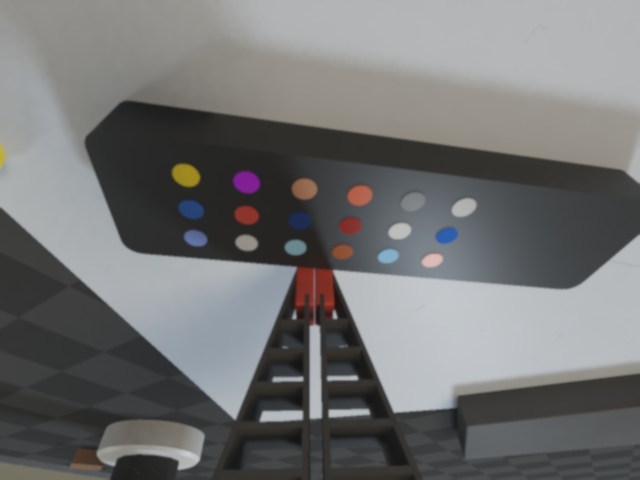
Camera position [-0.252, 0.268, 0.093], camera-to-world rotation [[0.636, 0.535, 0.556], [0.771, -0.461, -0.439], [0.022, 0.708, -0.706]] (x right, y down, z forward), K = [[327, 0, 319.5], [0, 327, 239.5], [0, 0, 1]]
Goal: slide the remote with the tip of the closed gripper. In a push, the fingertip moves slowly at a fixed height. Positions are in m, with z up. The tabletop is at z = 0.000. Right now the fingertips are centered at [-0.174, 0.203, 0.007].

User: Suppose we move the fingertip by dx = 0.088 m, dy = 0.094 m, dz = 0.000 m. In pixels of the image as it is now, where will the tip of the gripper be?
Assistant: [612, 273]

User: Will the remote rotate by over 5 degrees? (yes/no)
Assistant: no

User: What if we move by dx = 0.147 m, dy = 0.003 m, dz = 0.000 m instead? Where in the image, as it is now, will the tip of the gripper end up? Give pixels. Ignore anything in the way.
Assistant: [463, 374]

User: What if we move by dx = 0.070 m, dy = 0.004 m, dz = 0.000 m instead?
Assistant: [406, 329]
